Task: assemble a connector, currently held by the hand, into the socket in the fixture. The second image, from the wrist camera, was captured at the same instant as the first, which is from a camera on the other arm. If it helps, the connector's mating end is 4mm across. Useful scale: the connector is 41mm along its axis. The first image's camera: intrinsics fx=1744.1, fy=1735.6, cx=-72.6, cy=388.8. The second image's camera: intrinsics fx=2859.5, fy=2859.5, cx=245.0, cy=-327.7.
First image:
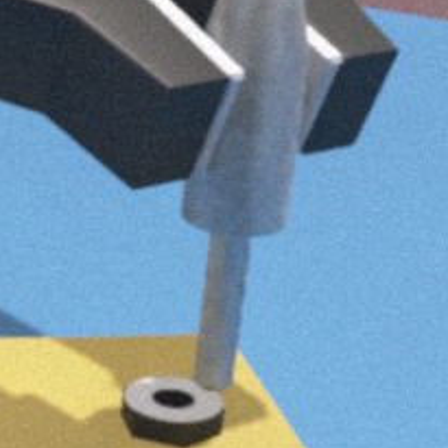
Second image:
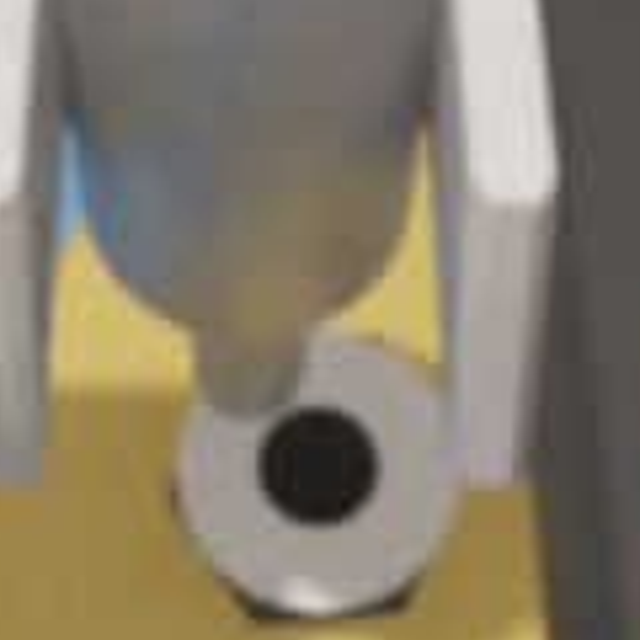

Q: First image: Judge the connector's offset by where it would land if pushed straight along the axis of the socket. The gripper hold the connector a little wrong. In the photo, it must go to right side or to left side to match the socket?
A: Left side
